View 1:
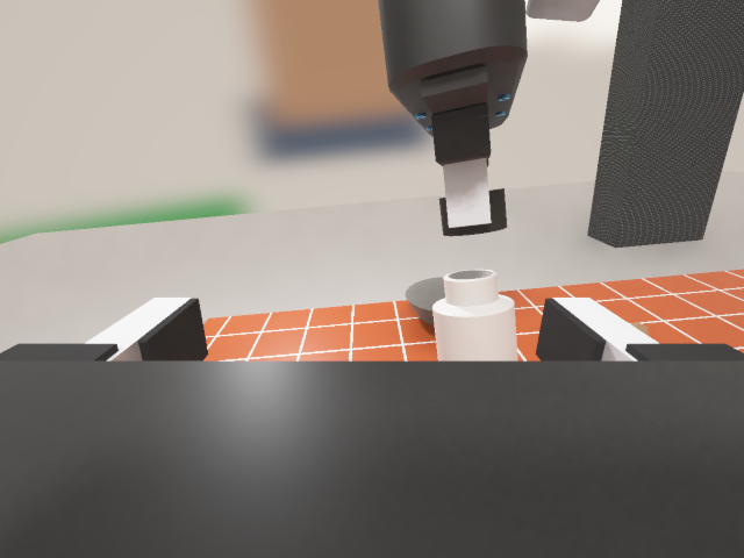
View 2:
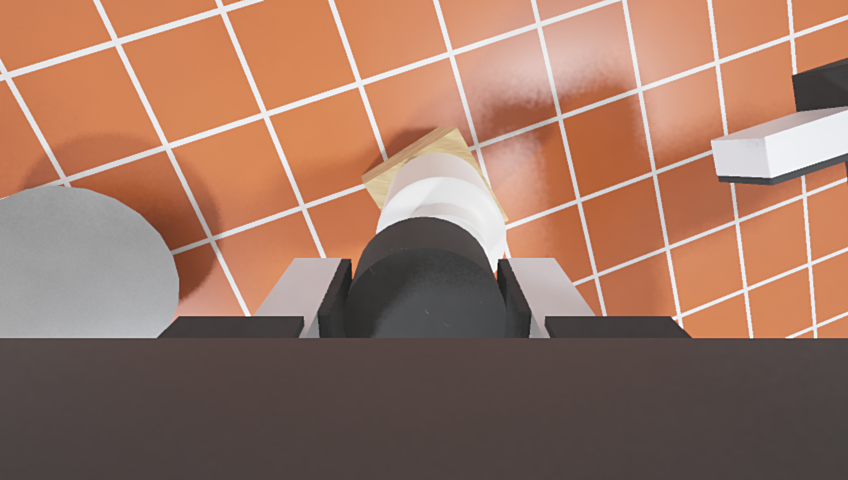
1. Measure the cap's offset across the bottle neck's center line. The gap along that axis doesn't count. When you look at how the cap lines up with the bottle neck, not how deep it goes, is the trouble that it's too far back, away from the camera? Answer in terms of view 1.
Yes

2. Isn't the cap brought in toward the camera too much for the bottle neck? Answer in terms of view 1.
No

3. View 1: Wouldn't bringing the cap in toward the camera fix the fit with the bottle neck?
Yes

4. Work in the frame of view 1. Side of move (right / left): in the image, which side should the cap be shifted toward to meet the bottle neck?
Left
